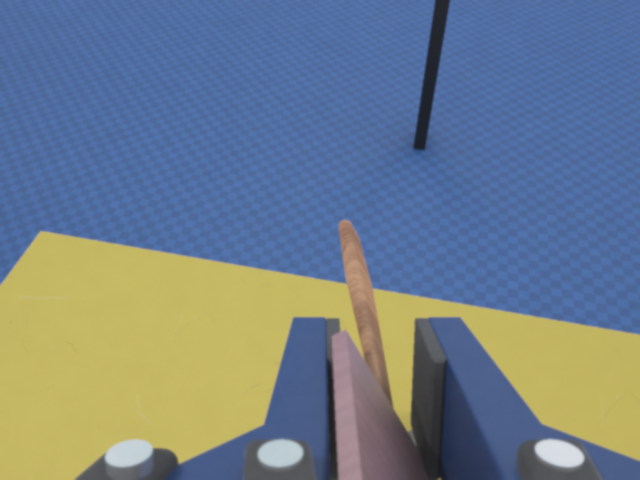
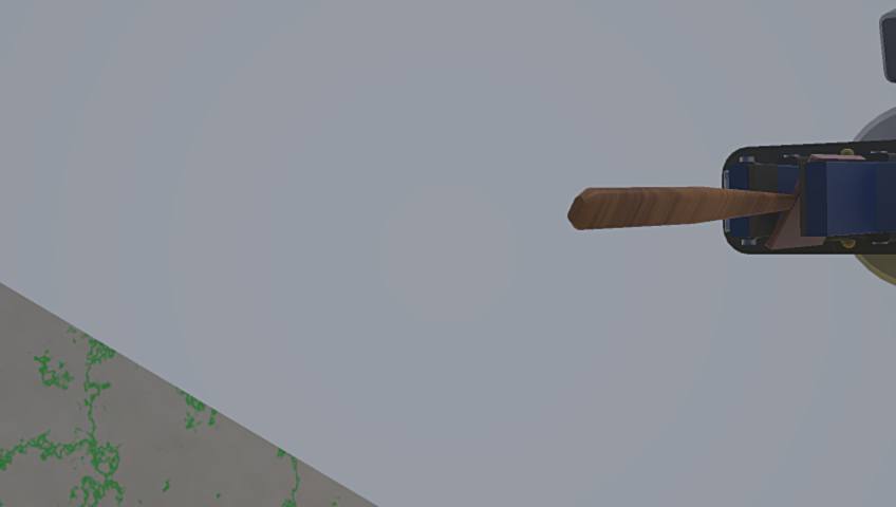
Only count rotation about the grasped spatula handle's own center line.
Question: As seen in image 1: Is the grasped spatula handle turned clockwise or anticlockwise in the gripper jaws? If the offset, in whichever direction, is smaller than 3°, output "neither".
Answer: anticlockwise

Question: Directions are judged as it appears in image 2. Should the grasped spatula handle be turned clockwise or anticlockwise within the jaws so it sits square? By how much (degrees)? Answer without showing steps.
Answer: 29.7° anticlockwise

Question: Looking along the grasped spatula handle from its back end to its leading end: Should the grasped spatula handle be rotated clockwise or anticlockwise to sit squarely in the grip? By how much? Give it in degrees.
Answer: 29.7° clockwise
